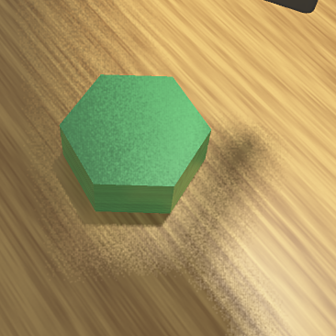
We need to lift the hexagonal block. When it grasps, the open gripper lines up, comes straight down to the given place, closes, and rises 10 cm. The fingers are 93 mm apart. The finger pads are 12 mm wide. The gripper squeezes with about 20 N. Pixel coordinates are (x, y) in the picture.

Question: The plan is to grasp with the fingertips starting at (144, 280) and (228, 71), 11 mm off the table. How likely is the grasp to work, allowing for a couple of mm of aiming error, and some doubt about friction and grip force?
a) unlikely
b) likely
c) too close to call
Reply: c
